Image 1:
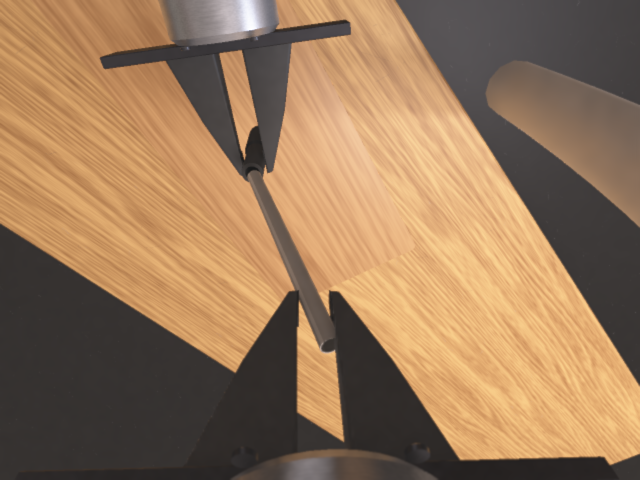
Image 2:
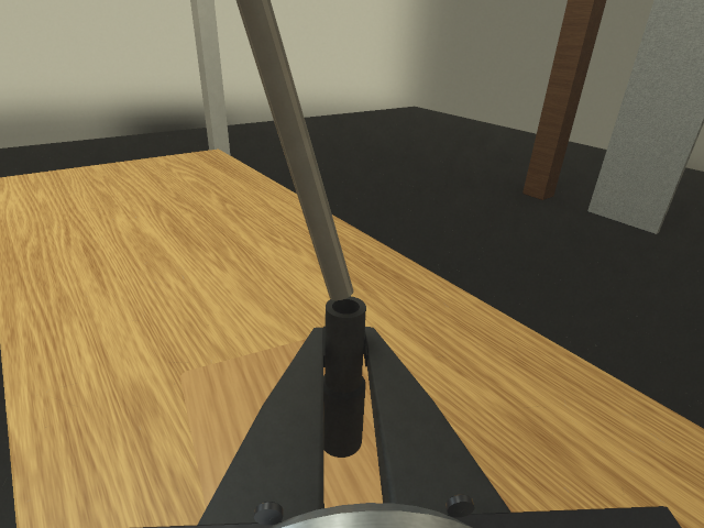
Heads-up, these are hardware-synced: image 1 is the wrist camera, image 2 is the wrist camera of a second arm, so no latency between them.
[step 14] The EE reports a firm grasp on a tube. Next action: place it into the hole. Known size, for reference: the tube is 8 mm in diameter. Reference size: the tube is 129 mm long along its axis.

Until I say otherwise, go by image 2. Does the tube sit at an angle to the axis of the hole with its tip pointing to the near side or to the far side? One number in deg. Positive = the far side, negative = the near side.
-3
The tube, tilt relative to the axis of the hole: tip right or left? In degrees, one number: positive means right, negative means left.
16
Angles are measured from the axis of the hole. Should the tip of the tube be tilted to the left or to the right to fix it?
The tip should be tilted to the left.
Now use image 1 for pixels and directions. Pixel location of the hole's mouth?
(252, 173)
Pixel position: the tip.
(254, 176)
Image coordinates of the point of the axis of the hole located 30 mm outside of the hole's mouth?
(247, 197)
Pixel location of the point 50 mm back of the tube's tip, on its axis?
(274, 222)
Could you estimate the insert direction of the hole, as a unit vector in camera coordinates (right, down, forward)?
[-0.05, -0.57, 0.82]
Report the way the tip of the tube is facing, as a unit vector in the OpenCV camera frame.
[-0.33, -0.57, 0.75]
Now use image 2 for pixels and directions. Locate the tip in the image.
(341, 293)
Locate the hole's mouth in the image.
(345, 306)
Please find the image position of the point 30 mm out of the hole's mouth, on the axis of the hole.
(348, 219)
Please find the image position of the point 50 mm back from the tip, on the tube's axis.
(294, 137)
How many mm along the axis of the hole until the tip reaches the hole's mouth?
5 mm
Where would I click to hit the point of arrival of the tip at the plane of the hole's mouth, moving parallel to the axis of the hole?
(341, 306)
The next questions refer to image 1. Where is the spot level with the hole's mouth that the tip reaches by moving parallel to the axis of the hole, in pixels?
(255, 173)
